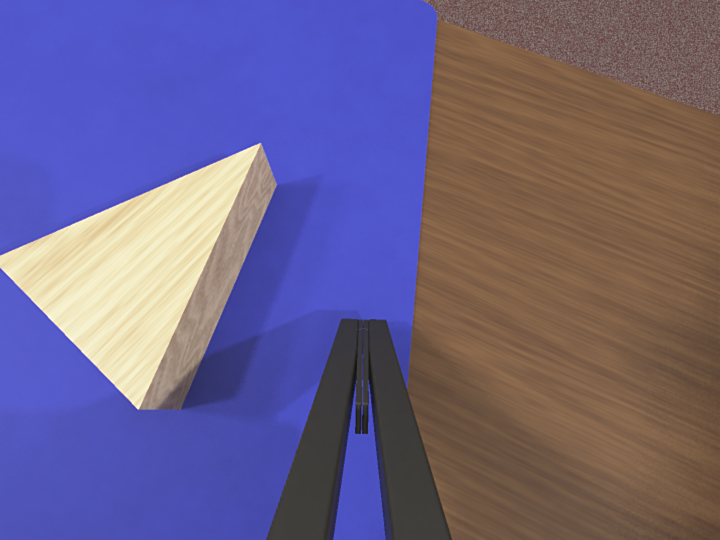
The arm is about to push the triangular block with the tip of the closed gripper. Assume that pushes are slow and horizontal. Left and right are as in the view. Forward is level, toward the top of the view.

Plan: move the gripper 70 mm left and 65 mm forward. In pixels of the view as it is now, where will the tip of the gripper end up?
[192, 174]

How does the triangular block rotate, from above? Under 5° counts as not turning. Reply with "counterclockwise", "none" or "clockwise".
counterclockwise
